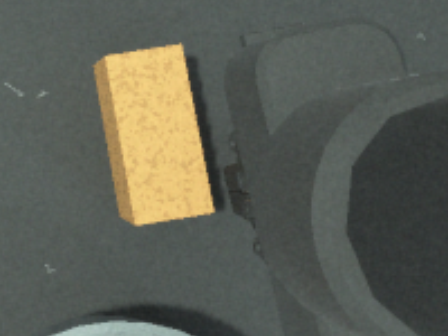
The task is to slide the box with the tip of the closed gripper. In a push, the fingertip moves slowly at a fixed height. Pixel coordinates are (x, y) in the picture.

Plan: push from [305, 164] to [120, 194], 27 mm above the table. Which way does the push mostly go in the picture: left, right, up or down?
left

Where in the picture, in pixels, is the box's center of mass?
[149, 133]

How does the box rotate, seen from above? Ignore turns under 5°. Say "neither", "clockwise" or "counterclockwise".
clockwise
